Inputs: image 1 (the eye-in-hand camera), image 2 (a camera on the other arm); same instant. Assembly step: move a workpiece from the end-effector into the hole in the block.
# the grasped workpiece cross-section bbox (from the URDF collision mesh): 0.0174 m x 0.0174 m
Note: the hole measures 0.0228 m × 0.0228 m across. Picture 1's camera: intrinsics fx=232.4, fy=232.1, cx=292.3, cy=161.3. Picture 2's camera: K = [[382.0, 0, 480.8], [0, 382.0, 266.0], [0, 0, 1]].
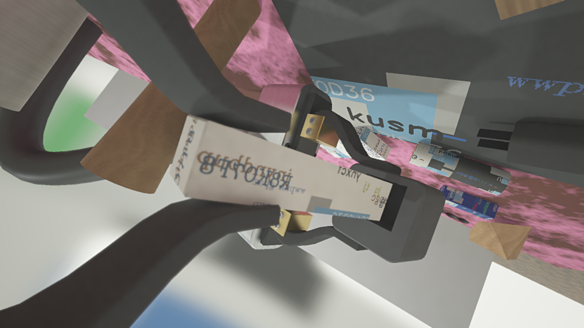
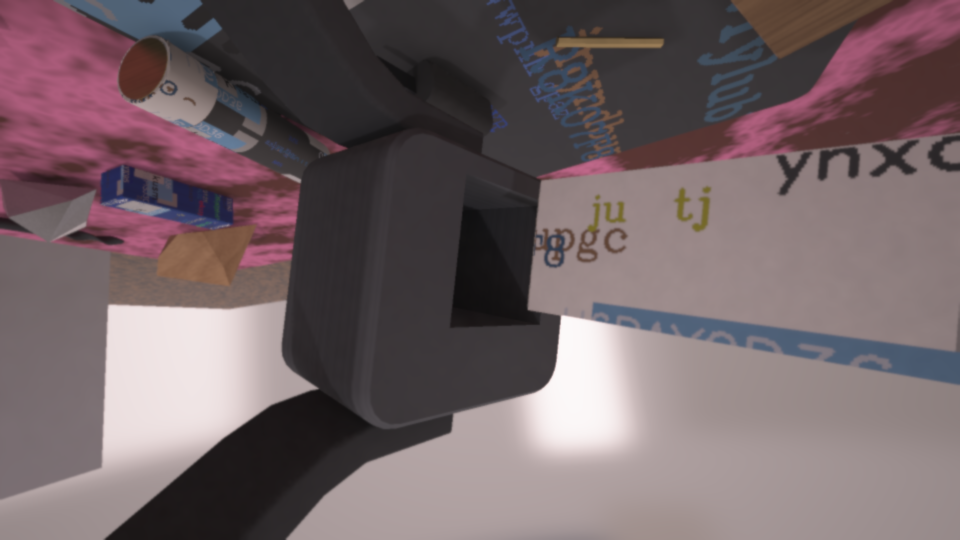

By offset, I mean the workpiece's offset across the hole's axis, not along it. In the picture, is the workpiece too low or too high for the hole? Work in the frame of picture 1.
It's too high in the picture.

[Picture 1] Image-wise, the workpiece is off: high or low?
High

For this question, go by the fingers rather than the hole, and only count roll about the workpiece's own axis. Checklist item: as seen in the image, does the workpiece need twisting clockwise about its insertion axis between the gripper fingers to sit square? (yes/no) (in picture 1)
No

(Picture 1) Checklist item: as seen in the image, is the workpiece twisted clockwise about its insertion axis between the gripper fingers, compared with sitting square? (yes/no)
Yes

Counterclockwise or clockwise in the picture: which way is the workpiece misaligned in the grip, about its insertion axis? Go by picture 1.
clockwise

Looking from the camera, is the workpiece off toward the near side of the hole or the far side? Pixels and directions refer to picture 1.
Near side
